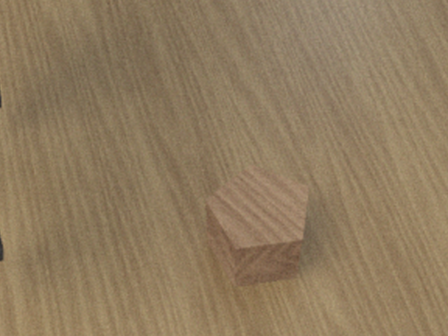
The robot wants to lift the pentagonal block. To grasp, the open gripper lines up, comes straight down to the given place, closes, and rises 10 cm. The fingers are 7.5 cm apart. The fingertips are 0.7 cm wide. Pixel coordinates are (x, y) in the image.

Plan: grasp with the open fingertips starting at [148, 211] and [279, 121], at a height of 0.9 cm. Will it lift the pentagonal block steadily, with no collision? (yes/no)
no
